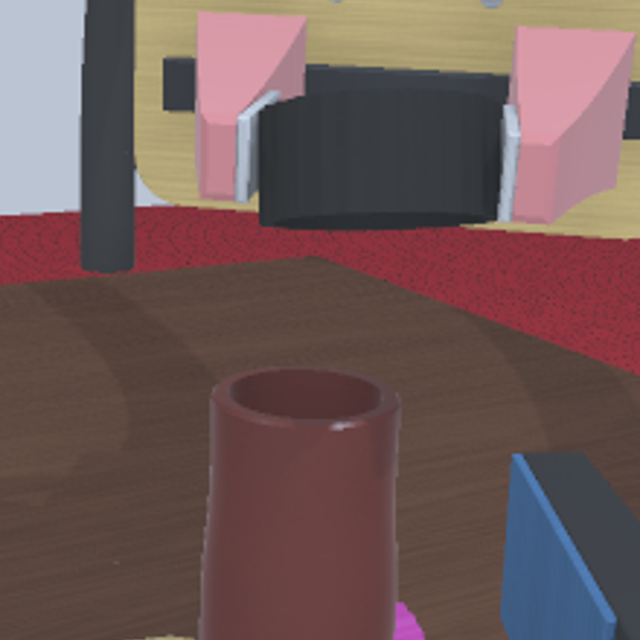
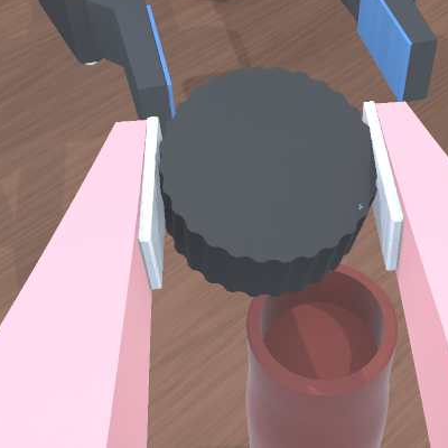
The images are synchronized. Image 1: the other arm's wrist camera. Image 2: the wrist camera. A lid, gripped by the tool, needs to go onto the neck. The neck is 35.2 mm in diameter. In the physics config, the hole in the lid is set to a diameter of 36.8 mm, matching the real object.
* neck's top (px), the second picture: (321, 321)
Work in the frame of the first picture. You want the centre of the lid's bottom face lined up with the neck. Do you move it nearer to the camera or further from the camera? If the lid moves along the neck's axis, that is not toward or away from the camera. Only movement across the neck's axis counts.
further
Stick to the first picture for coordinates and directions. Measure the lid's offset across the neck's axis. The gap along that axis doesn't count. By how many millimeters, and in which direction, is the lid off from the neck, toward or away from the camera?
10 mm toward the camera
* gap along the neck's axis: 34 mm
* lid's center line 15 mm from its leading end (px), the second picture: (268, 167)
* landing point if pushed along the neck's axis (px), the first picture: (368, 414)
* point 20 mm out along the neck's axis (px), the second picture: (325, 272)
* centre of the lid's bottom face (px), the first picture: (379, 222)
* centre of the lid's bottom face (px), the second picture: (262, 200)
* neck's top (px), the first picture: (305, 392)
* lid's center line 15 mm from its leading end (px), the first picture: (377, 133)
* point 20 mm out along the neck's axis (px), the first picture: (309, 288)
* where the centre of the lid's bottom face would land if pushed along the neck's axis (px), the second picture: (265, 292)
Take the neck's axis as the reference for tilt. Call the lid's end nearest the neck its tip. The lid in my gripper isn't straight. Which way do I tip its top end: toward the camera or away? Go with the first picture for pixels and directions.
Toward the camera.
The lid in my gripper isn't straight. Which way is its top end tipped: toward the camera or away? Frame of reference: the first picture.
Away from the camera.
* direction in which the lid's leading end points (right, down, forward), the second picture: [-0.10, 0.49, 0.87]
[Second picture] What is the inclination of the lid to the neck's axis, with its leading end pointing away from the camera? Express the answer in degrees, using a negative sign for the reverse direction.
14
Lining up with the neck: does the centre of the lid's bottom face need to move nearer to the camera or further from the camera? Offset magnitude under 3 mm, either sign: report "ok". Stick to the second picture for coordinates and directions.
nearer
